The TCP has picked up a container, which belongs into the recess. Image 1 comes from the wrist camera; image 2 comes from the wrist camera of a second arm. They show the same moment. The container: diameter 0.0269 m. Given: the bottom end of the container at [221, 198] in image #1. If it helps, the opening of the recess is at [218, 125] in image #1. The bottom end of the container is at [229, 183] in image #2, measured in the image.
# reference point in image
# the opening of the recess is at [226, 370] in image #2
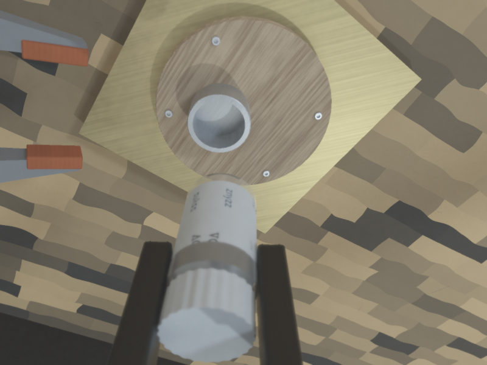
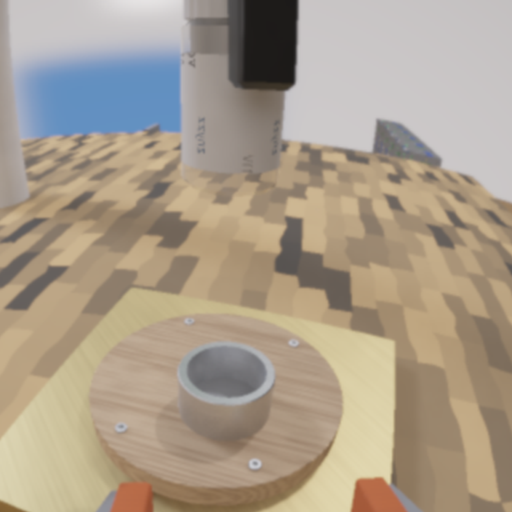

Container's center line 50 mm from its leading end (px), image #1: [209, 307]
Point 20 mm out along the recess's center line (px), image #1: [217, 142]
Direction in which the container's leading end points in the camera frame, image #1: [0.02, -0.58, 0.82]
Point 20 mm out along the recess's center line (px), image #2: [229, 323]
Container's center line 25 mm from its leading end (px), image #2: [233, 98]
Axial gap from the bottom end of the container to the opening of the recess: 66.3 mm
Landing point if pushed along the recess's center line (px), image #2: [223, 363]
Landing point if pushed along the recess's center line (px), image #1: [226, 125]
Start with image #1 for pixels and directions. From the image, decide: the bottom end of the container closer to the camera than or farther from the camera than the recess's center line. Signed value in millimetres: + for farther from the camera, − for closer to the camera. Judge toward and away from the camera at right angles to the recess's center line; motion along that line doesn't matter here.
-0.5
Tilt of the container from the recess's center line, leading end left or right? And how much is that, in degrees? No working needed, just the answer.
Right, 2°
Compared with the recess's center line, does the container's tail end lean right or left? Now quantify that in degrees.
Left, 2°
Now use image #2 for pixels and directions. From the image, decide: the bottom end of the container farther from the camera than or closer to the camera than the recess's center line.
Farther
